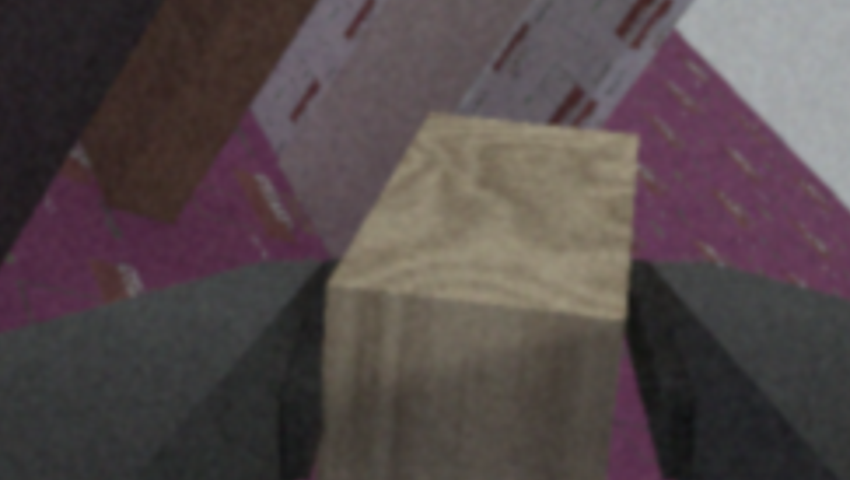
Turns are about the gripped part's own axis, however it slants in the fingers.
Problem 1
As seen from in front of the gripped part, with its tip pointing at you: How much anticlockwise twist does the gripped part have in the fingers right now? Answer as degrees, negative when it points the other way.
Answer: 5
